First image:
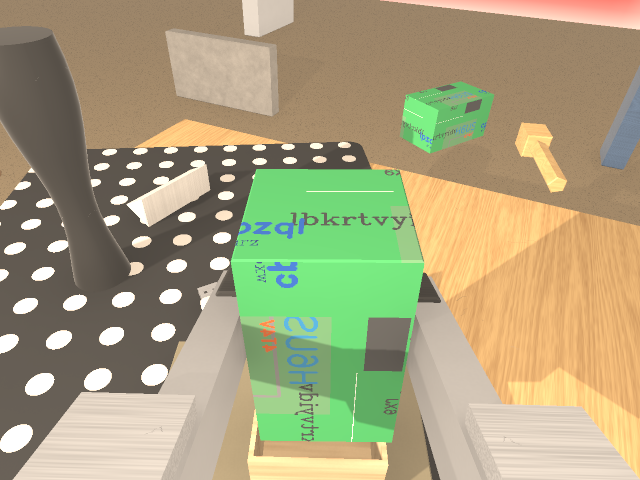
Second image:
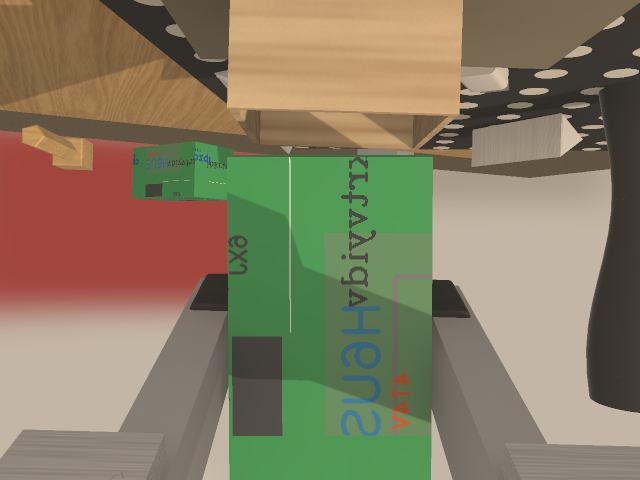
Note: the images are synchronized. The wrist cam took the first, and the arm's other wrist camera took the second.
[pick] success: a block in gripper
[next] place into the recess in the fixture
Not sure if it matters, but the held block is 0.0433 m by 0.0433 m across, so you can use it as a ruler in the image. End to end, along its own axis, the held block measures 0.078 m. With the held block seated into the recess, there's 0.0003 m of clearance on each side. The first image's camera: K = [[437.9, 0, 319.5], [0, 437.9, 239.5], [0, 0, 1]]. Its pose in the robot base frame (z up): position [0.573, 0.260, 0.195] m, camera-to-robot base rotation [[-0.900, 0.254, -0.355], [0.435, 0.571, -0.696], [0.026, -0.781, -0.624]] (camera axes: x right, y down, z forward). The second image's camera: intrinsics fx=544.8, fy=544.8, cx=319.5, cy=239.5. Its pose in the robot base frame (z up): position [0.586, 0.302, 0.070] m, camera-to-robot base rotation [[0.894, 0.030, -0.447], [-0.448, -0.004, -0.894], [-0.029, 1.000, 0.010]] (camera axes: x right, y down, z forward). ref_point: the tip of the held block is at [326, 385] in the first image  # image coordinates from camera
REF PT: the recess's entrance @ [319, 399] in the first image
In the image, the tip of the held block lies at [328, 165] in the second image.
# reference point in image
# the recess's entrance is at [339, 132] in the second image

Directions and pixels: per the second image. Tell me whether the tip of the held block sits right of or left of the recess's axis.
Left
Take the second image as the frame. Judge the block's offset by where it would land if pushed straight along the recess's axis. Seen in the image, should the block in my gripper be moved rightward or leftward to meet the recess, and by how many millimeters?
Rightward, 2.5 mm
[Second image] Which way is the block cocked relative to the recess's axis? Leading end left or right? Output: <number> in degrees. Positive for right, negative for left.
-2
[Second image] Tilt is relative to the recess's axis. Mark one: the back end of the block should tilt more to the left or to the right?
left
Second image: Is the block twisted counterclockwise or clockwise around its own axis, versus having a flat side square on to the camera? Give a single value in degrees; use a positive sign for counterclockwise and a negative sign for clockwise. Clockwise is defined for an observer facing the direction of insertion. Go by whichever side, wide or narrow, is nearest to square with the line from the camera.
-1
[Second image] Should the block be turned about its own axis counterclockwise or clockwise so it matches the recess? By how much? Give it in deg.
0 degrees
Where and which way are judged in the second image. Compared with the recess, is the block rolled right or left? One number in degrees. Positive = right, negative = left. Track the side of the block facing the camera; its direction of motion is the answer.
0
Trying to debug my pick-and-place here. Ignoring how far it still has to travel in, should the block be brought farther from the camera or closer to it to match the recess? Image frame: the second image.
Closer
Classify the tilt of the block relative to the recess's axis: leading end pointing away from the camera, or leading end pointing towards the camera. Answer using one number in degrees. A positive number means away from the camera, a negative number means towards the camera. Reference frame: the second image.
-1
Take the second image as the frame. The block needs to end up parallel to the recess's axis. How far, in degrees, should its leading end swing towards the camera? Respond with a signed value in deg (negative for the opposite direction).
-1
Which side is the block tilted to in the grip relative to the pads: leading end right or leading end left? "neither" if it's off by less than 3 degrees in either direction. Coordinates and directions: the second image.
neither
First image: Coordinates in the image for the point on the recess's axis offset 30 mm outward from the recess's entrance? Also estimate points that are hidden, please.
[321, 349]
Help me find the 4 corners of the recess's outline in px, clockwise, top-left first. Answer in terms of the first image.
[267, 350], [372, 353], [382, 459], [253, 456]
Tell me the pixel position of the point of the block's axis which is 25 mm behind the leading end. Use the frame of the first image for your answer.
[326, 340]
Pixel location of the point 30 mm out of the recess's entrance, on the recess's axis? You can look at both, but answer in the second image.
[335, 253]
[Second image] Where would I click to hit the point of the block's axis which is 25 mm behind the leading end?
[328, 265]
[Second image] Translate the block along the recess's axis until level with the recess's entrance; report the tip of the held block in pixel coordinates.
[329, 132]
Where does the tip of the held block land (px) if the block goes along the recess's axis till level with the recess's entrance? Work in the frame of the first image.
[325, 397]
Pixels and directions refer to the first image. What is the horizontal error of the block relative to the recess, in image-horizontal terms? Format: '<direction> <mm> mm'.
right 2.4 mm
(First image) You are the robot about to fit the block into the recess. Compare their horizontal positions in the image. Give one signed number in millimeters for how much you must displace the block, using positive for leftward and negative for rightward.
+2.4 mm
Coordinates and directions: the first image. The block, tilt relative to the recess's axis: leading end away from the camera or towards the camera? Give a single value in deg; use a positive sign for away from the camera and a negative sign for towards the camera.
-1
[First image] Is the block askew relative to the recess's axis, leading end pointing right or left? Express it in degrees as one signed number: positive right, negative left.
+2
